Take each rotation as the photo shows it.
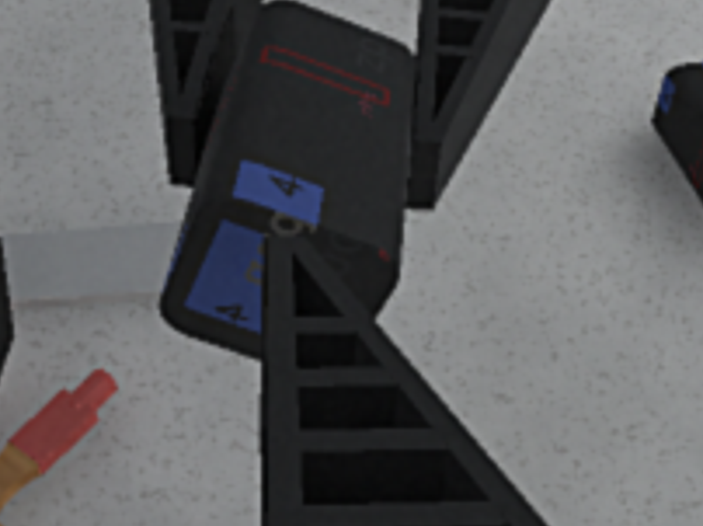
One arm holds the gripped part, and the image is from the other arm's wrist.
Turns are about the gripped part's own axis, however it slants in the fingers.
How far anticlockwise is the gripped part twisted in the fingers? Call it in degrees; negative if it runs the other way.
-18.8
